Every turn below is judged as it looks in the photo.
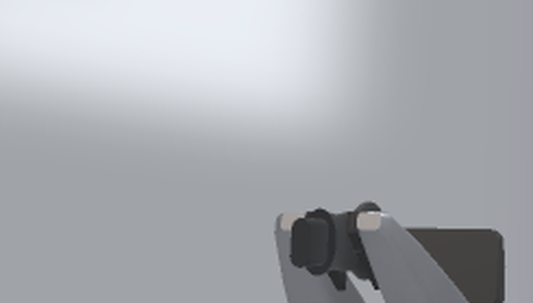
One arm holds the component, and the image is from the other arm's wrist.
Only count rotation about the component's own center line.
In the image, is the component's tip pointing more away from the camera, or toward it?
Toward
